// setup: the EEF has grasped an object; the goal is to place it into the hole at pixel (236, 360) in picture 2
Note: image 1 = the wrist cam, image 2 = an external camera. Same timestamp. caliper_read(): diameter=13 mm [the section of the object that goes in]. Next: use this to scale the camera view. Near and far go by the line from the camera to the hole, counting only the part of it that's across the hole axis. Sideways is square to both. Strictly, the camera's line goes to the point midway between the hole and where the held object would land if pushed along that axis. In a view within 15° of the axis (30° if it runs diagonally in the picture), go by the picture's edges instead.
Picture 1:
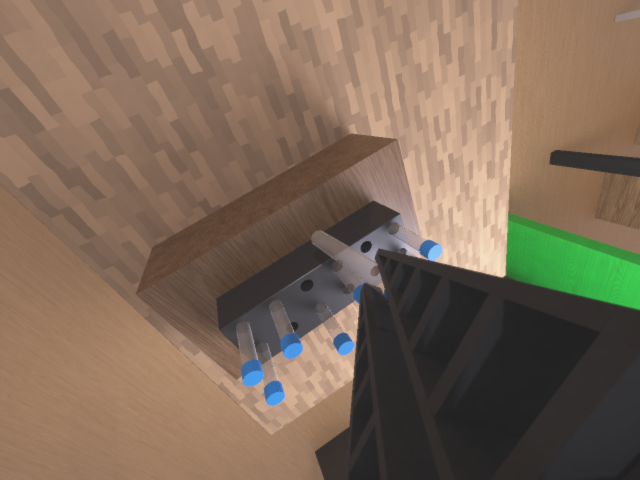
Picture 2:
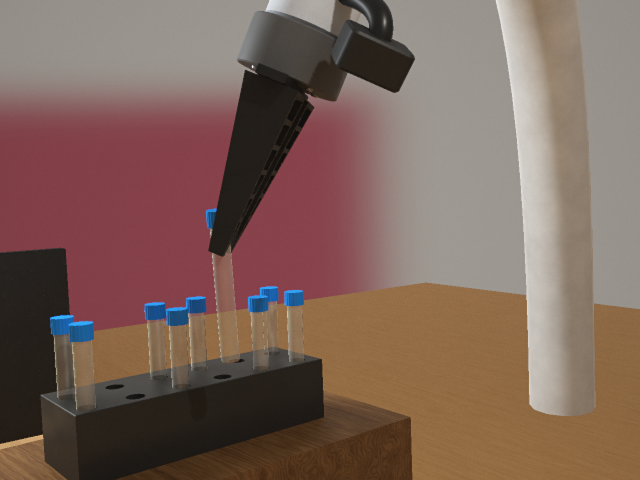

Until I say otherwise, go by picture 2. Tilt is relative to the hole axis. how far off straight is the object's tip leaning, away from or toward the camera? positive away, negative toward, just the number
+7°
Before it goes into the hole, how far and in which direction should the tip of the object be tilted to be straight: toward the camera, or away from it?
7° toward the camera
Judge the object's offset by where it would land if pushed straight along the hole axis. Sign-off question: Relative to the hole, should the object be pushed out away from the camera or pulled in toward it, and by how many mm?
Out away from the camera, 115.1 mm
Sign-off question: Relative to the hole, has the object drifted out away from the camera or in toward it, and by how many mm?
In toward the camera, 115.1 mm
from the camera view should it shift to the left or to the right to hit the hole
to the right
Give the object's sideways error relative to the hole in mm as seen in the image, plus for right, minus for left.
-4.9 mm
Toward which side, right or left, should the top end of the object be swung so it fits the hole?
right
